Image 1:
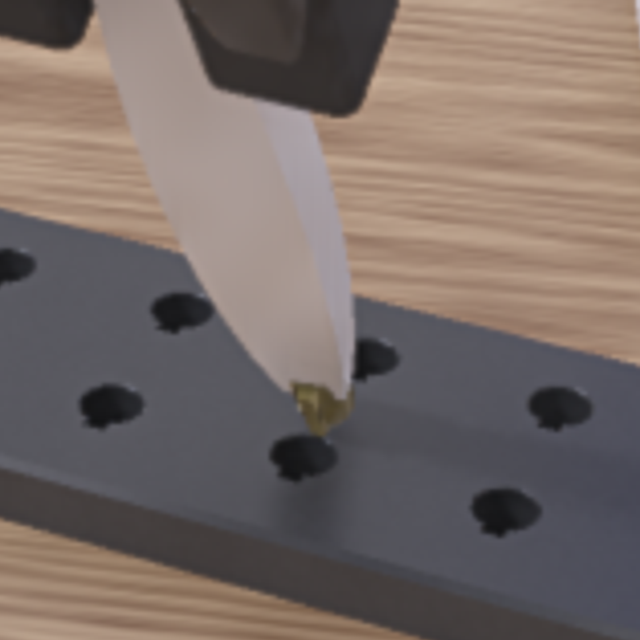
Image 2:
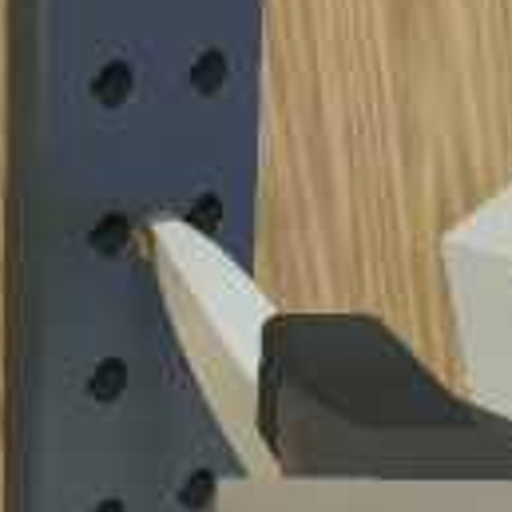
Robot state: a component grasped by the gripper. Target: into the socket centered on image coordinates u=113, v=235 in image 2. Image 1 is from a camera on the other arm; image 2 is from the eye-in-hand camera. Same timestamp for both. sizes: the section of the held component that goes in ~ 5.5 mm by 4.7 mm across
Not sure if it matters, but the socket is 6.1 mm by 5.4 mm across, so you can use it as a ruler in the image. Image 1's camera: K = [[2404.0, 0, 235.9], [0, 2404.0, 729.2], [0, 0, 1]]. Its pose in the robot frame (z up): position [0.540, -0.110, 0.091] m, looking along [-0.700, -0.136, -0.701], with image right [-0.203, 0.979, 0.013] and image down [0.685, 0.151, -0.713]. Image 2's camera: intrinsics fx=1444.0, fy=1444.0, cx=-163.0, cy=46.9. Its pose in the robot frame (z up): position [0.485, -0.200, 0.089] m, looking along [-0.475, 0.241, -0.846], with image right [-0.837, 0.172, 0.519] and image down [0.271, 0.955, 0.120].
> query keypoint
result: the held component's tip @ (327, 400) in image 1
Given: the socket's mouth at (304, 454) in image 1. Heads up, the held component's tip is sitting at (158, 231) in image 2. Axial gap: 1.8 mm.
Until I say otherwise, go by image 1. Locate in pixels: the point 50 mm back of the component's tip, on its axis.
(211, 100)
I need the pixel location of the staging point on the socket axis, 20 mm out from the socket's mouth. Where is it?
(312, 243)
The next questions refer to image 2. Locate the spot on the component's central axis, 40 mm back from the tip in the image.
(247, 367)
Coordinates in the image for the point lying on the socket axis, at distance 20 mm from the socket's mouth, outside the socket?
(248, 281)
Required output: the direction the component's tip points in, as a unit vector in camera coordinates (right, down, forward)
[0.03, -0.17, 0.99]
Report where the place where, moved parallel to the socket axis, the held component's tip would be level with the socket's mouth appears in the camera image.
(147, 227)
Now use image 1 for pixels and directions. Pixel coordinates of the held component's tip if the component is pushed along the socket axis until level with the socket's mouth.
(326, 418)
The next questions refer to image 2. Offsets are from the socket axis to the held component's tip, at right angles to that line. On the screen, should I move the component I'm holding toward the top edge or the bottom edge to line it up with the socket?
bottom
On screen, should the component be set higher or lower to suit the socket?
lower
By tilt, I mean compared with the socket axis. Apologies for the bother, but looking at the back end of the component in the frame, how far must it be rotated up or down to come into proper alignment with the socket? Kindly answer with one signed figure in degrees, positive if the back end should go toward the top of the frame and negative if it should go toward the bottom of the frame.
+13°
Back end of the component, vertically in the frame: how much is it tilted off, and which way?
13°, down
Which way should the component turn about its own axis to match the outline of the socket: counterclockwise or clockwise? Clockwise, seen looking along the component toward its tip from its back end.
Clockwise
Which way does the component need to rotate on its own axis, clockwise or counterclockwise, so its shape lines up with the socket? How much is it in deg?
Clockwise, 7°
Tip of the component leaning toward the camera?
No
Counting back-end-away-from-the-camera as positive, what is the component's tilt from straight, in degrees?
-31 degrees
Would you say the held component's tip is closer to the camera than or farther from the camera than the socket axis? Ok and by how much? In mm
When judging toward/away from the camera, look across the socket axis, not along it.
Farther, 4.8 mm
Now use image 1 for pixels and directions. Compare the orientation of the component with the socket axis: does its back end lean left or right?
Left
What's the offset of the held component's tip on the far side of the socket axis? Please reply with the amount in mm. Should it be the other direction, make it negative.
5.0
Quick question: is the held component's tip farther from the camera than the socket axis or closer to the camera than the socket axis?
Farther
